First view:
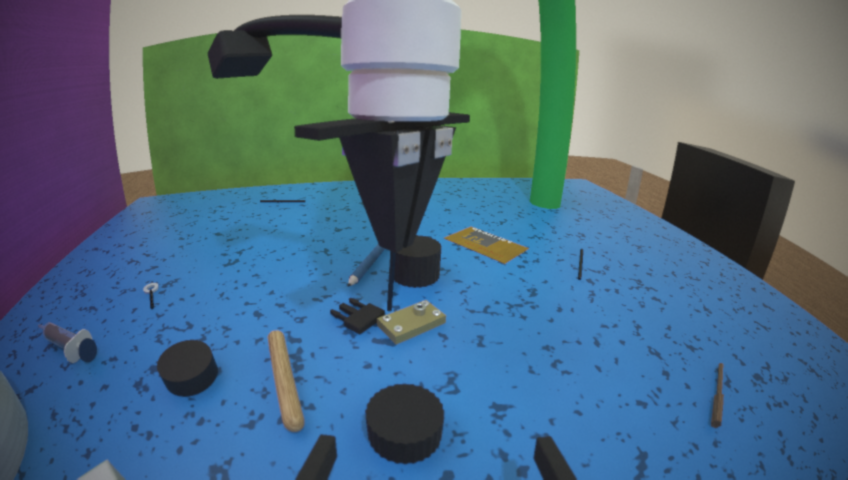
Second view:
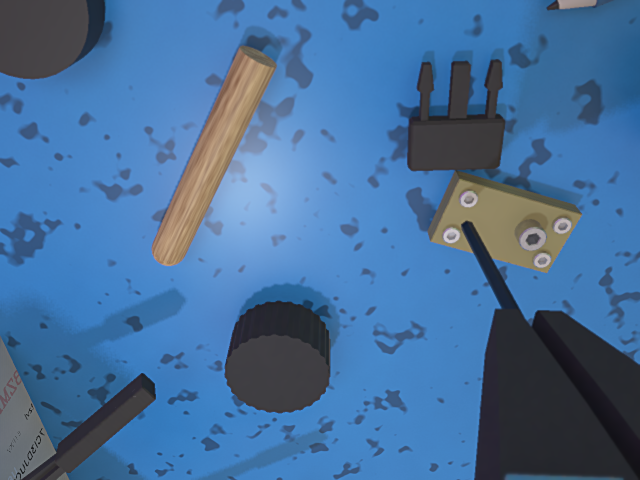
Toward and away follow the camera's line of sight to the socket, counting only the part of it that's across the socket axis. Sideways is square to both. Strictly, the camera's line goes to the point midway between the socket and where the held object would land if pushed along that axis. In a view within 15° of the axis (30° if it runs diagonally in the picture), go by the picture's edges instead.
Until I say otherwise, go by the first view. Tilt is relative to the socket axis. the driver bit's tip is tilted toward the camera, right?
yes

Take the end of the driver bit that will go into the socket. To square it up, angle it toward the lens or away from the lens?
Away from the lens

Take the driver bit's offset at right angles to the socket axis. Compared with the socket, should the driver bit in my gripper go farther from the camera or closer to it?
It should go farther from the camera.

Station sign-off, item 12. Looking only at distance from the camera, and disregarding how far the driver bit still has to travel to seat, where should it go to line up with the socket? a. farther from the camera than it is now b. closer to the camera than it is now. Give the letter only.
a

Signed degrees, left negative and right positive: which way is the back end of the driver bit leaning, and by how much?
+3°

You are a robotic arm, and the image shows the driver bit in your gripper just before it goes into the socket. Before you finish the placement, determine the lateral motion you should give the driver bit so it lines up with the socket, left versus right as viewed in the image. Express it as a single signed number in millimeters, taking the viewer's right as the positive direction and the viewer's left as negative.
+22.5 mm

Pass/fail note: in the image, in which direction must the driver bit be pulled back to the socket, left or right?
Right

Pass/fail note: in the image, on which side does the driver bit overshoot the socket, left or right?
Left
